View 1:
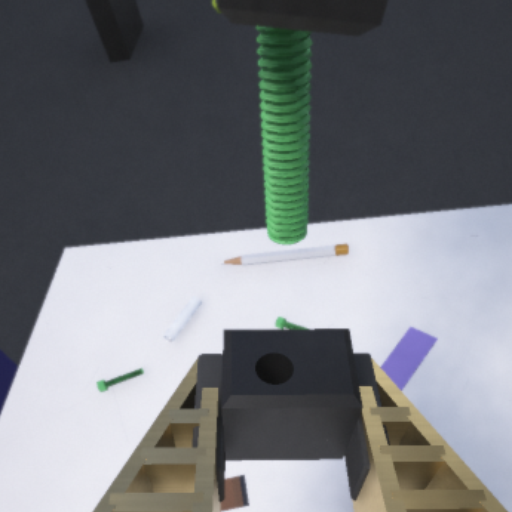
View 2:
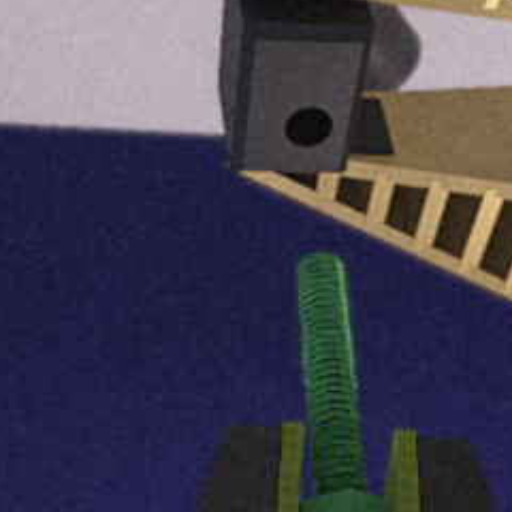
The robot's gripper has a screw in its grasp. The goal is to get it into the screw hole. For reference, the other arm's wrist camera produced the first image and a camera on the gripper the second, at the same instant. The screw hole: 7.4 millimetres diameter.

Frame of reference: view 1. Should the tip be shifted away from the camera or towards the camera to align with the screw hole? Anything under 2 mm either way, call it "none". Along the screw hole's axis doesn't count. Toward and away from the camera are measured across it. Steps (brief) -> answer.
View 1: tip at [287, 233], screw hole at [274, 368]
View 2: tip at [319, 266], screw hole at [308, 127]
Let g be the gap along the axis, d the offset away from view 1's camera, and s the offset to the right in view 1
s ≈ 0.2 mm
In view 1 it looks 19.8 mm out along the axis: 0.57 g + 0.82 d = 19.8
In view 2 it looks 17.2 mm out along the axis: 0.62 g - 0.34 d - 0.71 s = 17.2
Solving: g = 29.8 mm, d = 3.4 mm
So: towards

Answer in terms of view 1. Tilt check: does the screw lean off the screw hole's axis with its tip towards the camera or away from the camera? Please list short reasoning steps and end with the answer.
Tip at [287, 233]
20 mm back along its center line: [285, 88]
If it were straight, that would be at [299, 93]
The difference has a component of 6.0 px away from the camera
At about 4.32 px/mm, that's 6.0 / 4.32 = 1.4 mm
Its back end leans asin(1.4 / 20) = 4° that way, so its tip points towards the camera
So: towards

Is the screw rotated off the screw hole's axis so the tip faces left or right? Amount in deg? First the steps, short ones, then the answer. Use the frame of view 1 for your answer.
Tip at [287, 233]
20 mm back along its center line: [285, 88]
If it were straight, that would be at [299, 93]
The difference has a component of 14.7 px left
At about 8.82 px/mm, that's 14.7 / 8.82 = 1.7 mm
Its back end leans asin(1.7 / 20) = 5° that way, so its tip points right
So: right, 5°

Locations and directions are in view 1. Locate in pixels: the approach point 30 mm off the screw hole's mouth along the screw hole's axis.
[284, 249]

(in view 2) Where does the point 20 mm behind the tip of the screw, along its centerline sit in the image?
[331, 398]

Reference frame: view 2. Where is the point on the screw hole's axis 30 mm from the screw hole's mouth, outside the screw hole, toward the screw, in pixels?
[343, 268]

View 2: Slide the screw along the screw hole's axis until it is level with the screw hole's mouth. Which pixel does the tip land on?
[287, 123]

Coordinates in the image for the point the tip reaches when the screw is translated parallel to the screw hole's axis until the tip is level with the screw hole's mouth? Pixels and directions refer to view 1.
[276, 354]

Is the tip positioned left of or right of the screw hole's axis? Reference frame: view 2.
left
